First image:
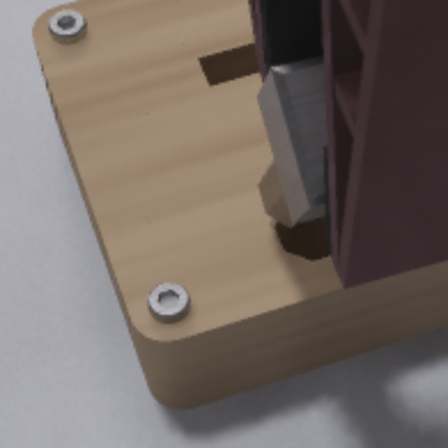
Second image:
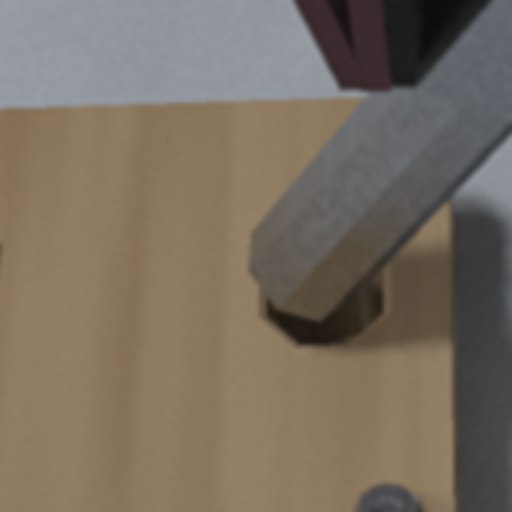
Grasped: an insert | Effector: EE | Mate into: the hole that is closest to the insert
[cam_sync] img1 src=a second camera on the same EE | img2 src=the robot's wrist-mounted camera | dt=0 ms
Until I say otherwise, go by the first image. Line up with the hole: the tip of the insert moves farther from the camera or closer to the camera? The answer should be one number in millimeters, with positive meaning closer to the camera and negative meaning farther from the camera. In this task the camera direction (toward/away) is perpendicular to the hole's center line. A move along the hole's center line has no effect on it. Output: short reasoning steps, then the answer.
The first image: bottom at (295, 190), hole at (314, 225)
The second image: bottom at (301, 267), hole at (324, 290)
Let g be the gap along the axis, d the offset away from the first image's camera, and s the offset to the right in the first image
s ≈ -2.3 mm
In the first image it looks 4.8 mm out along the axis: 0.58 g + 0.81 d + 0.01 s = 4.8
In the second image it looks -1.6 mm across the axis (right is positive): -0.89 d + 0.45 s = -1.6
Solving: g = 7.4 mm, d = 0.6 mm
Final answer: 0.6

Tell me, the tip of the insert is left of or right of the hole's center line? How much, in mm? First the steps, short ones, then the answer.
Bottom at (295, 190), hole at (314, 225)
Gap along the axis ≈ 7.3 mm
Pushed straight in, it lands at (297, 222)
Its miss has a component of 16.6 px left
Scale that way ≈ 7.18 px/mm
Offset = 16.6 / 7.18 = 2.3 mm
Final answer: 2.3 mm left

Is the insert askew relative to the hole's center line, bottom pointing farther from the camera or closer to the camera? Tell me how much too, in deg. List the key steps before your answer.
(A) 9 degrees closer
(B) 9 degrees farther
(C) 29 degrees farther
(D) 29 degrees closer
Bottom at (295, 190)
20 mm back along its center line: (316, 167)
If it were straight, that would be at (289, 92)
The difference has a component of 61.9 px closer to the camera
At about 6.4 px/mm, that's 61.9 / 6.4 = 9.7 mm
Its upper end leans asin(9.7 / 20) = 29° that way, so its bottom points farther from the camera
Final answer: C

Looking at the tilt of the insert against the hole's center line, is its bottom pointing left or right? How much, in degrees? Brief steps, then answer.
Bottom at (295, 190)
20 mm back along its center line: (316, 167)
If it were straight, that would be at (289, 92)
The difference has a component of 22.9 px right
At about 8.17 px/mm, that's 22.9 / 8.17 = 2.8 mm
Its upper end leans asin(2.8 / 20) = 8° that way, so its bottom points left
Final answer: 8 degrees left
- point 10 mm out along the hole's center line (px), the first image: (312, 181)
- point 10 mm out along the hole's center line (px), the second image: (314, 229)
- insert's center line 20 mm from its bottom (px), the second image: (407, 149)
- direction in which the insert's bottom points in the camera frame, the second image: [-0.50, 0.45, 0.74]
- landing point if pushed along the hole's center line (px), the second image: (310, 310)

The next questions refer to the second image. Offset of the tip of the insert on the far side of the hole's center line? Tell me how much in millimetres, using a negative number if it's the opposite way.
-1.8

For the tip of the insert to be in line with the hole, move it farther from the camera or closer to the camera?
farther
